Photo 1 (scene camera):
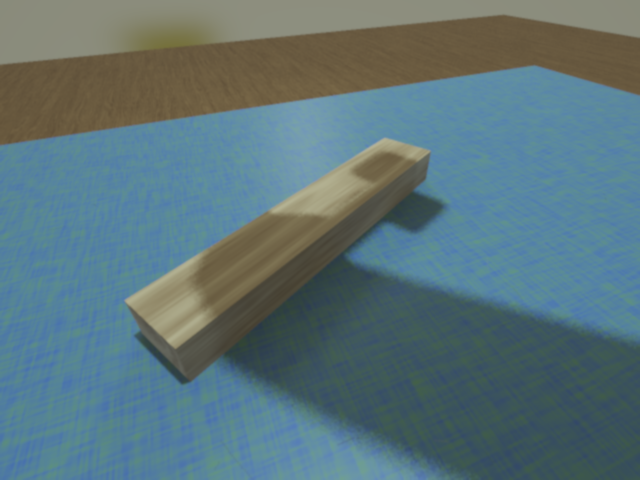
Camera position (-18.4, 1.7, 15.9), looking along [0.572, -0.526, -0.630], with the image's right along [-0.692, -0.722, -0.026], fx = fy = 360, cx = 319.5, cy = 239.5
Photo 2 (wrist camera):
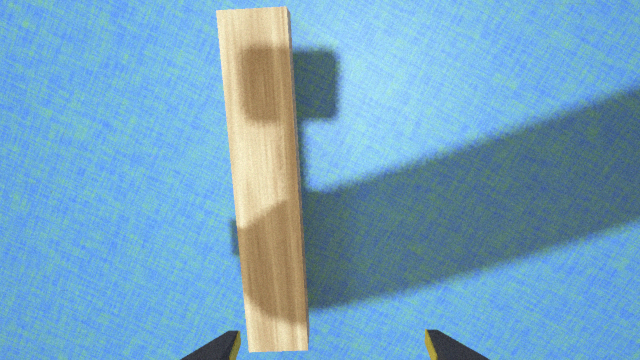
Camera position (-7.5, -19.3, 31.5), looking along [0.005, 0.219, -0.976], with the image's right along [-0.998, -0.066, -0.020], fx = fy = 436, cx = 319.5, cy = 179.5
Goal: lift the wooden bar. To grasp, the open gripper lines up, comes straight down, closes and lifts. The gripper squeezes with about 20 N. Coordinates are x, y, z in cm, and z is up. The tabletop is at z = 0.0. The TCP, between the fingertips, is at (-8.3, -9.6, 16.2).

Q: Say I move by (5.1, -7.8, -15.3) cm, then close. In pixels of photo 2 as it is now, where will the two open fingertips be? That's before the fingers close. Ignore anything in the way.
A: (214, 107) and (317, 105)

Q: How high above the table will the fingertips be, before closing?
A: 0.9 cm

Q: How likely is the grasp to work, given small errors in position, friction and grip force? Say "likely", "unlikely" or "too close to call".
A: likely

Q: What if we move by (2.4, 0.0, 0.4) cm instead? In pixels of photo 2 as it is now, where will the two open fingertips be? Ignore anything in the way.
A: (175, 338) and (363, 337)

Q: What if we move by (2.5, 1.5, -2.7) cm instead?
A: (197, 328) and (353, 327)

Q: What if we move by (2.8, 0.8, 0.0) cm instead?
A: (168, 348) and (350, 347)

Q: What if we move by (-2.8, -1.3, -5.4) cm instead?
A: (316, 256) and (459, 255)
